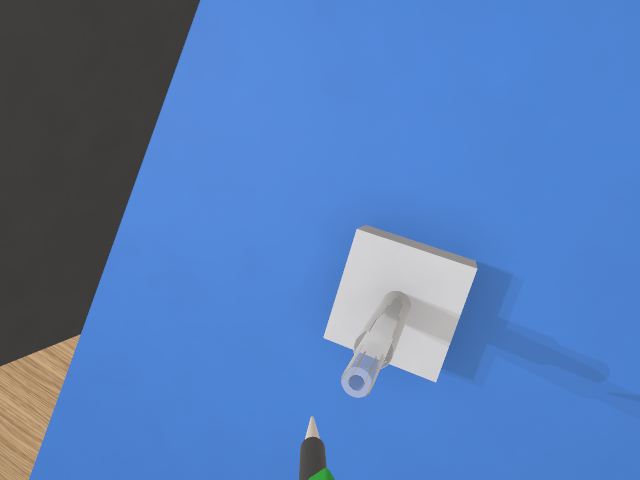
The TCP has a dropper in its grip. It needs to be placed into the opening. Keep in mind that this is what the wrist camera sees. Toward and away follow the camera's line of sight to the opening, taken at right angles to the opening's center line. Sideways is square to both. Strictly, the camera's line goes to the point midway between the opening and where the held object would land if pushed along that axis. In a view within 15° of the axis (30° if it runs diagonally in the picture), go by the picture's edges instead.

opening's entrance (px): [356, 382]
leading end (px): [312, 417]
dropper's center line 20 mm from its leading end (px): [312, 437]
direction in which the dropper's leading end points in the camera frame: [-0.01, 0.06, 1.00]
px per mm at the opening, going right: 2.6
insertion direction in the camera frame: [0.28, -0.11, 0.95]
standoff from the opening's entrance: 21.6 mm
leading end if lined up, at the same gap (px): [344, 406]
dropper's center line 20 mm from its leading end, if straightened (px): [294, 446]
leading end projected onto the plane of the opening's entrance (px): [327, 393]
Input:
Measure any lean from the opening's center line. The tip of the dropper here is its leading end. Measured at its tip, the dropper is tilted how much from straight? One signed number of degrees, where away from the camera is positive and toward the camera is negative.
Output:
+17.1°
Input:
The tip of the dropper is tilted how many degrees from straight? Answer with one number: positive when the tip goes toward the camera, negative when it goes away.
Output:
-17.1°
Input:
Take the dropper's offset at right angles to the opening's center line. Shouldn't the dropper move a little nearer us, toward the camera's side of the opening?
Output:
Yes
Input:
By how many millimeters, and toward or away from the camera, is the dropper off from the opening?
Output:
10.7 mm away from the camera.
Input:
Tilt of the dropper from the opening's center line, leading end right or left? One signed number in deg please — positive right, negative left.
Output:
-10.2
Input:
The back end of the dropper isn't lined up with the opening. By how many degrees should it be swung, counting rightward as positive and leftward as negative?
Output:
-10.2°
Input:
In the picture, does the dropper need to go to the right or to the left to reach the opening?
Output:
It needs to go to the right.
